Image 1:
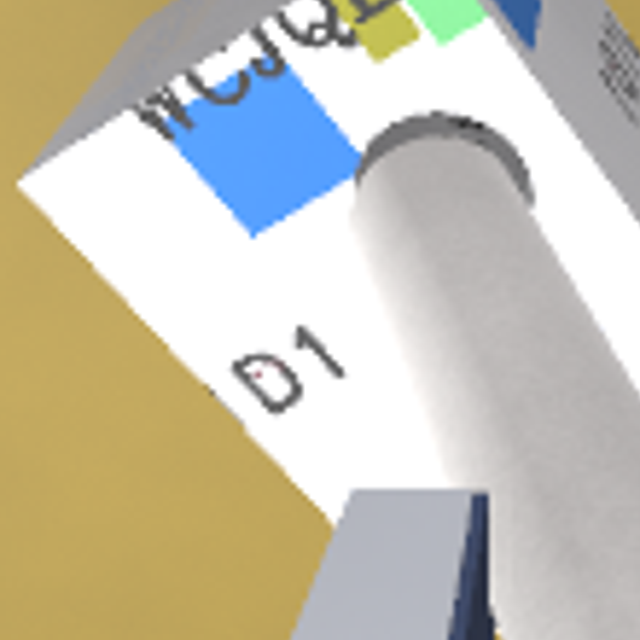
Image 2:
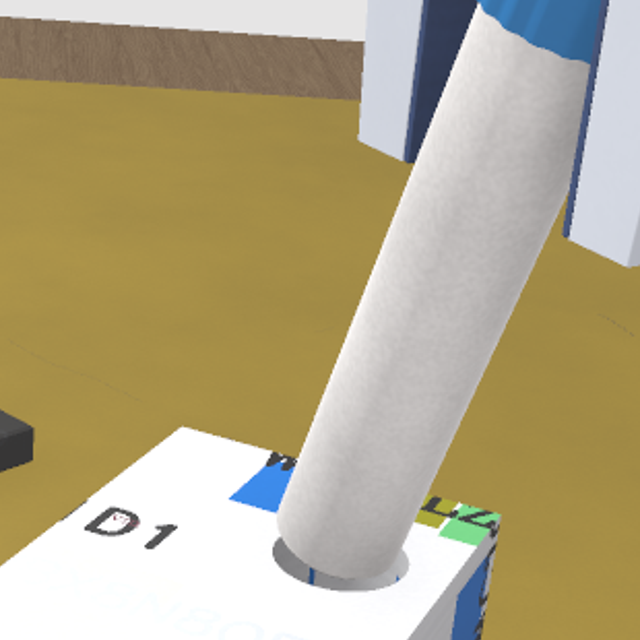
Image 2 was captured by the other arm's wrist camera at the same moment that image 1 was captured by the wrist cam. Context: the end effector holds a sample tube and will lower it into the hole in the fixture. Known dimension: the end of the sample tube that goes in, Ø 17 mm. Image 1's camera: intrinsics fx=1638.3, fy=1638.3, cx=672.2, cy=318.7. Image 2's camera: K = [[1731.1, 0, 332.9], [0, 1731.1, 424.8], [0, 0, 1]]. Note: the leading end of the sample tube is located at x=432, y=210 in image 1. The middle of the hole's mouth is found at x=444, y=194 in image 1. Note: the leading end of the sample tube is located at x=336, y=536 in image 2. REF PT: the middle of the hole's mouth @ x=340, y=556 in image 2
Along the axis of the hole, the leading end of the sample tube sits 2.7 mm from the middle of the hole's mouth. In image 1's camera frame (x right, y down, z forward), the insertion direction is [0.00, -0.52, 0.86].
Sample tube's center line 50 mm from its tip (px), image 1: x=567, y=490
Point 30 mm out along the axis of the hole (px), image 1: x=402, y=351
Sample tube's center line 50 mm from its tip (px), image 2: x=465, y=237
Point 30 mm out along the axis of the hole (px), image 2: x=366, y=349
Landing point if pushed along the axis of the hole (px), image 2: x=334, y=554
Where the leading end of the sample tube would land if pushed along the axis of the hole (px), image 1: x=435, y=198
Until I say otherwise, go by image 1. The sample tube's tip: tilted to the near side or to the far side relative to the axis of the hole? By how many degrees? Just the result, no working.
Far side, 7 degrees
